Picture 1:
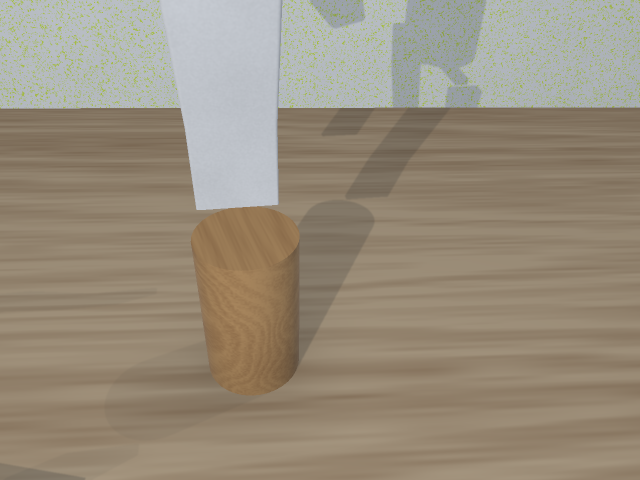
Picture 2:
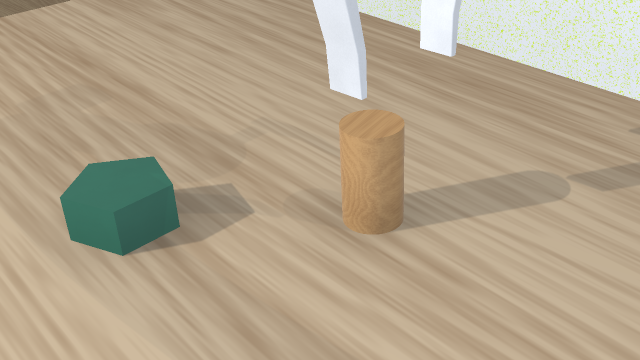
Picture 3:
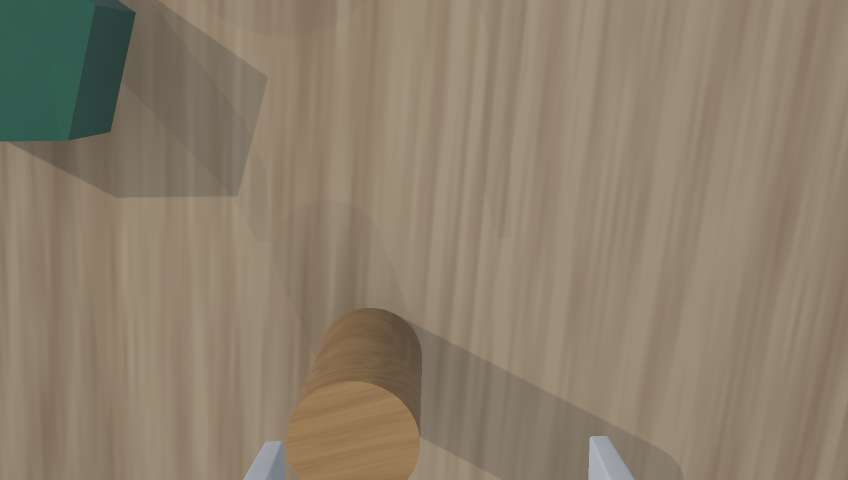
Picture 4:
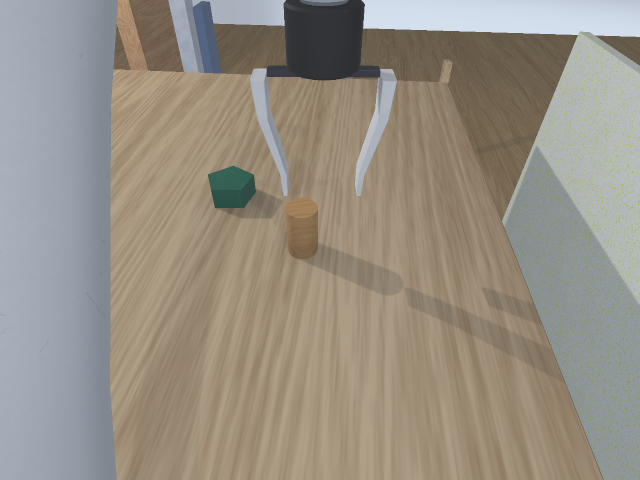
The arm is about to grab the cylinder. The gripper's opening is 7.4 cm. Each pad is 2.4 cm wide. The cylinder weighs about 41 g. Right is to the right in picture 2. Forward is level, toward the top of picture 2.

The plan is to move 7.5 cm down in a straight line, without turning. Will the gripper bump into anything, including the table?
Yes.
